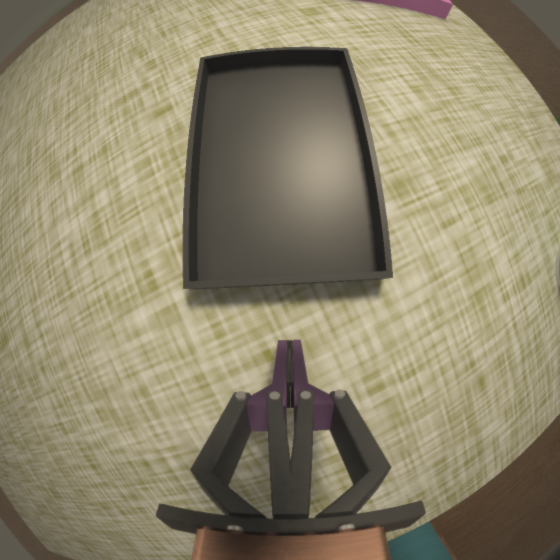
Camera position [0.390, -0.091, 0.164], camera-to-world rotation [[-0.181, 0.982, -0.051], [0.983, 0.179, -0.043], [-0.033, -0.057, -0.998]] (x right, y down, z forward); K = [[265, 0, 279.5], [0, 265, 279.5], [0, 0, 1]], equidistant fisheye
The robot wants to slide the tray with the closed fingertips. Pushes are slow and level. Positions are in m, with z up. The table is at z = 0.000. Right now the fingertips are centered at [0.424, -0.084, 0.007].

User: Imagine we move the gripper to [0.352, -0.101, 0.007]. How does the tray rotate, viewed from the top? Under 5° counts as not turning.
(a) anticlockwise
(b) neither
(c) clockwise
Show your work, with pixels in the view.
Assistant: The push goes from [289, 353] to [283, 230].
In the view, it goes mostly up.
The center of mass is at [280, 144].
The push's line passes through the center of mass.
Pushing up, through the center of mass, slides it with almost no turn.
Answer: b

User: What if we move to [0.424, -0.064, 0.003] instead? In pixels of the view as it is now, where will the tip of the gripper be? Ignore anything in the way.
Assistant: [320, 357]
